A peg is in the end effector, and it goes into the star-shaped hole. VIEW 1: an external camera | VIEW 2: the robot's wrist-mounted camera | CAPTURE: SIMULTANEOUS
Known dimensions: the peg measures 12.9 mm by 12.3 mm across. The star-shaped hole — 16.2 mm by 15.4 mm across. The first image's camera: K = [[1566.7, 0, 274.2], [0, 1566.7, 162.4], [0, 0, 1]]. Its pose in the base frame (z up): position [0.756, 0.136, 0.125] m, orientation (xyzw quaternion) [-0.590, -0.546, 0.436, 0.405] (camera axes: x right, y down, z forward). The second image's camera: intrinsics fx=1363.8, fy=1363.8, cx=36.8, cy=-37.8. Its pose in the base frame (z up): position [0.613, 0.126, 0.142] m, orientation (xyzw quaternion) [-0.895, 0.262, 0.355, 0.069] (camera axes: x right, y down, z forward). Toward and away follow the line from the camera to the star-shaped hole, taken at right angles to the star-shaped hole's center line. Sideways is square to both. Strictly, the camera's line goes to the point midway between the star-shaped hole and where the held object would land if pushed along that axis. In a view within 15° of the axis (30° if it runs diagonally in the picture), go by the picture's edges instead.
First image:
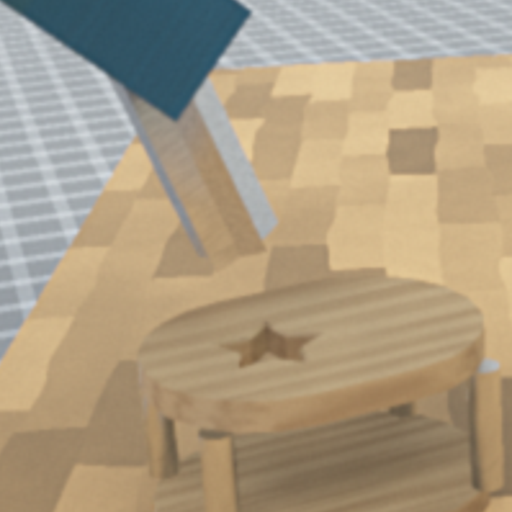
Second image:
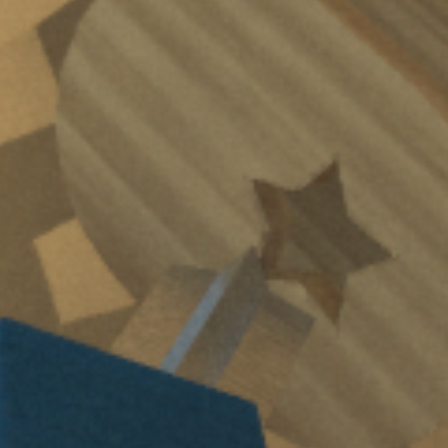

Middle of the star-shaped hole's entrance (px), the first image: [269, 345]
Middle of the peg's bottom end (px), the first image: [239, 246]
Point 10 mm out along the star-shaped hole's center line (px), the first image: [264, 283]
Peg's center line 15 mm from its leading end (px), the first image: [197, 161]
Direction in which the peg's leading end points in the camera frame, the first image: [0.39, 0.84, 0.39]
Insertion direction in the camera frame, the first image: [0.07, 0.95, 0.29]
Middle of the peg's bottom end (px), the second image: [237, 310]
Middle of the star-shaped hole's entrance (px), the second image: [309, 240]
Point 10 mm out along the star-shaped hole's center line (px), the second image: [251, 264]
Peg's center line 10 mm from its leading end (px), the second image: [200, 373]
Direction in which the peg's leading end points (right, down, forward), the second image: [0.42, -0.28, 0.86]
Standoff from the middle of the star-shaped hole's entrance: 16.7 mm
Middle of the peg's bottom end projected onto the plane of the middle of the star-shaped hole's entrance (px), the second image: [336, 266]
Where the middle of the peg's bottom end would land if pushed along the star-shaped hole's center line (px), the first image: [248, 350]

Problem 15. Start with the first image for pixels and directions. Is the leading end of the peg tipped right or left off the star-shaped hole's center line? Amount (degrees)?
19° right

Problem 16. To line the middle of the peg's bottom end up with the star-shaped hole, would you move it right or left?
Right

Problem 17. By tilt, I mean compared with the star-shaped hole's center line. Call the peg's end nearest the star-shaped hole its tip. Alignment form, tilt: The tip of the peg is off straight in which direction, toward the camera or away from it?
The tip is off straight by 7° away from the camera.

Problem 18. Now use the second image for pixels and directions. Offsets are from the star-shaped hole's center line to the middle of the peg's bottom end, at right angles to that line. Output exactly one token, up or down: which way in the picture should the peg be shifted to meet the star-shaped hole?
up

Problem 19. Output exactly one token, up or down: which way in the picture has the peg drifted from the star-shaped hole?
down

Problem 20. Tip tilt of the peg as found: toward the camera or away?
As found, the tip is tilted 8° away from the camera.
